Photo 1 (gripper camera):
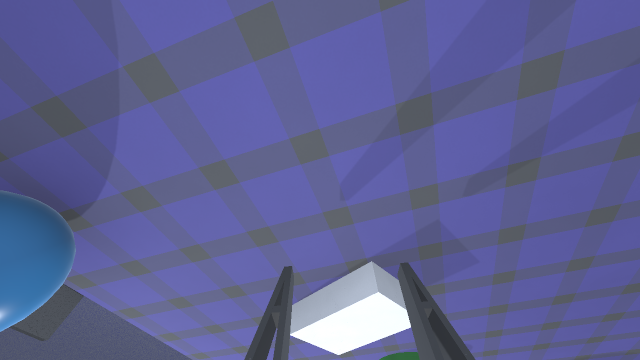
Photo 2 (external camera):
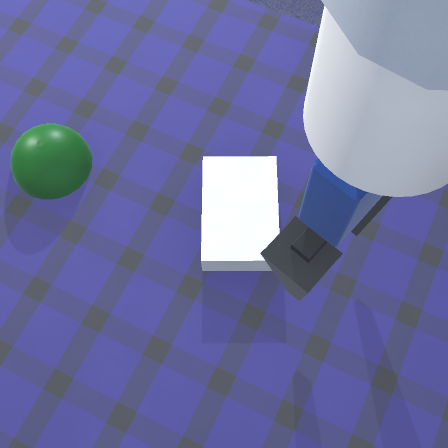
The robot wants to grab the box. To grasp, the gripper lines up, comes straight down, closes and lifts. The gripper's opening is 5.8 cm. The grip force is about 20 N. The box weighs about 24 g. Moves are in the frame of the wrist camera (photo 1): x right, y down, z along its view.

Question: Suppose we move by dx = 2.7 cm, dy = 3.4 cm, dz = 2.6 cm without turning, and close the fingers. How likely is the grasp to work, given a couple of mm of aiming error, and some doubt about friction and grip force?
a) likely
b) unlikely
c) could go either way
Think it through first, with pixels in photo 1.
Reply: Open fingertips: (338, 308) and (426, 305)
Their height above the table: 1.9 cm
Way in: a finger hits the box at (331, 315).
Answer: b
